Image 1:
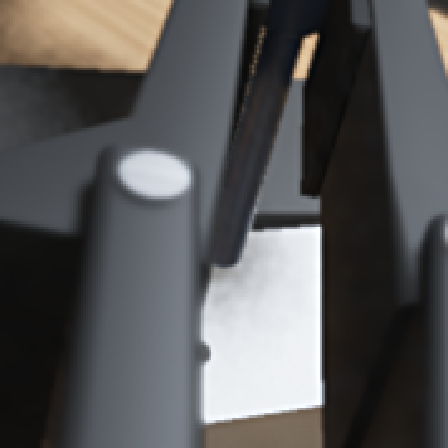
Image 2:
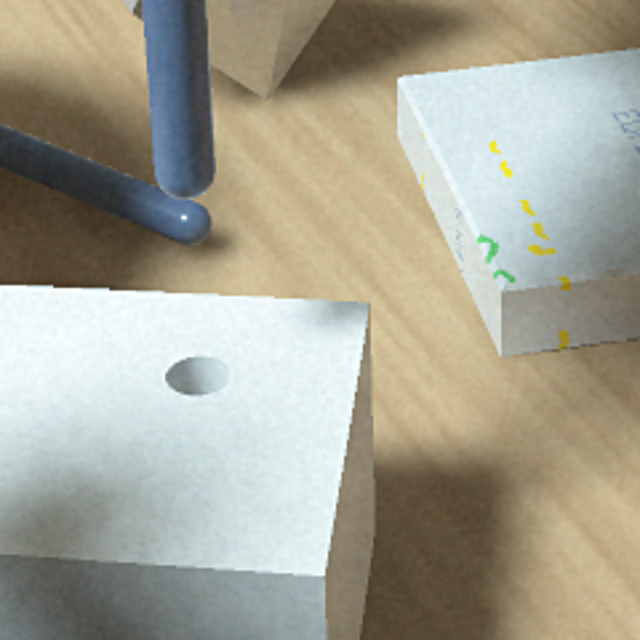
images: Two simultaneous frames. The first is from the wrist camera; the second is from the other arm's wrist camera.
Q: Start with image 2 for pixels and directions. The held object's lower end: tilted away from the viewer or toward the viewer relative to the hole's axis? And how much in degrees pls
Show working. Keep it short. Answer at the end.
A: Lower end at [186, 194]
10 mm back along its center line: [179, 86]
If it were straight, that would be at [179, 86]
The difference has a component of 0.0 px toward the viewer
At about 6.06 px/mm, that's 0.0 / 6.06 = 0.0 mm
Its back end leans asin(0.0 / 10) = 0° that way
Answer: 0 degrees
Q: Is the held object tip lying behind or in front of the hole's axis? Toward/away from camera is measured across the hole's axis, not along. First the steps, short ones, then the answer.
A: Image 2: lower end at [186, 194], hole at [198, 375]
Image 1: lower end at [221, 263], hole at [192, 351]
Let g be the gap along the axis, d the offset away from image 2's camera, and s the offset to the right in image 2
s ≈ 0.0 mm
In image 2 it looks 14.5 mm out along the axis: 0.81 g + 0.59 d = 14.5
In image 1 it looks 11.5 mm out along the axis: 0.7 g - 0.55 d - 0.46 s = 11.5
Solving: g = 17.2 mm, d = 1.0 mm
Answer: behind
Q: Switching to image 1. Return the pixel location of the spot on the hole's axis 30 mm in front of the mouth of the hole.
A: [238, 182]
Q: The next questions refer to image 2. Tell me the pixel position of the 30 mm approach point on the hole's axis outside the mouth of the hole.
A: [177, 61]
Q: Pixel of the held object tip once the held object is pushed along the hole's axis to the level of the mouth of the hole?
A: [198, 368]
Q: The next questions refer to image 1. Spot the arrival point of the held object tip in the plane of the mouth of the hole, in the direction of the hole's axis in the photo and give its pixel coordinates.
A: [195, 356]
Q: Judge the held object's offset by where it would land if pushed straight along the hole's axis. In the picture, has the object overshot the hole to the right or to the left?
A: It has overshot to the right.
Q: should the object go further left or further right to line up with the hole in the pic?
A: further left
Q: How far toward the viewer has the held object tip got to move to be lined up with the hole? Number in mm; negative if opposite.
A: -0.8
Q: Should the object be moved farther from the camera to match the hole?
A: Yes
